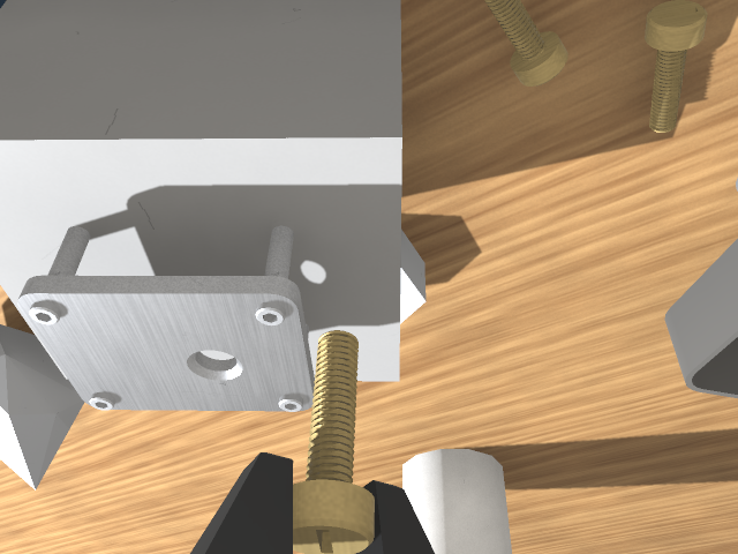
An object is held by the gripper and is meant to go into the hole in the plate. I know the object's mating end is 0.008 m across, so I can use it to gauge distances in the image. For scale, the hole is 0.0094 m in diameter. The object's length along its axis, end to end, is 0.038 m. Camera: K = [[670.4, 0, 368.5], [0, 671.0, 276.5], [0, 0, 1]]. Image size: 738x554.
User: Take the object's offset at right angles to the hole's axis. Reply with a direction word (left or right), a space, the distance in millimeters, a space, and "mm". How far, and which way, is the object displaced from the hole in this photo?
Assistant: right 24.6 mm
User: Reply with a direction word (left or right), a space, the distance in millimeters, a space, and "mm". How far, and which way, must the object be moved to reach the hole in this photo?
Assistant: left 24.6 mm
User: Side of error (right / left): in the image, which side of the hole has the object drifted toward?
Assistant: Right
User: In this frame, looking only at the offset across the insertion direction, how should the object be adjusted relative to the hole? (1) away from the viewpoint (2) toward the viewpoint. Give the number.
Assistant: 1
